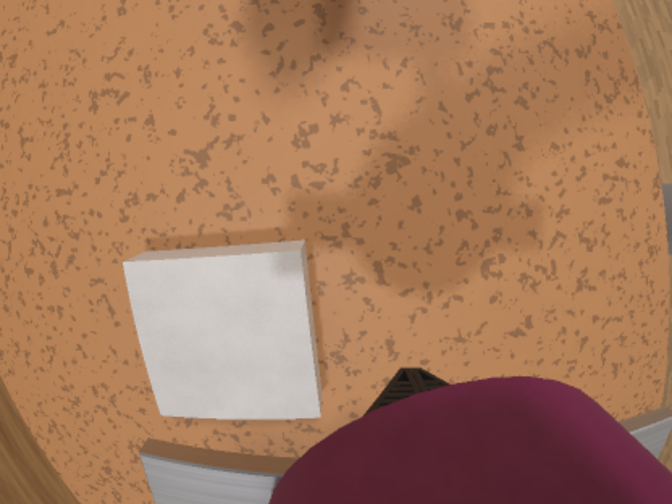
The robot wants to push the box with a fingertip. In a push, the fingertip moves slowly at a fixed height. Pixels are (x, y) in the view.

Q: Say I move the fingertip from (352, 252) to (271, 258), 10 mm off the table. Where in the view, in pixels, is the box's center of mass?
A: (226, 335)

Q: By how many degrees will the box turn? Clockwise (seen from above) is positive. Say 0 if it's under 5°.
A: -16
